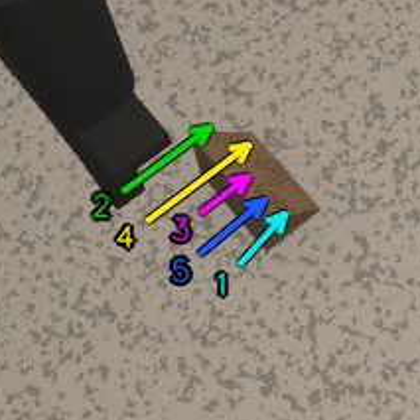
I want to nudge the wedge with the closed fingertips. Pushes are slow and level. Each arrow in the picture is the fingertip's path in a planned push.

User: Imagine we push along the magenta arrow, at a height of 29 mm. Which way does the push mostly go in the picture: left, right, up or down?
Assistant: right

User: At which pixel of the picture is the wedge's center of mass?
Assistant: (251, 186)

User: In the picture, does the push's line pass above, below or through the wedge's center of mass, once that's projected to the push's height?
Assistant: Through it

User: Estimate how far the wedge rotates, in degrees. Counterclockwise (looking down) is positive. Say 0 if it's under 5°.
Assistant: 0
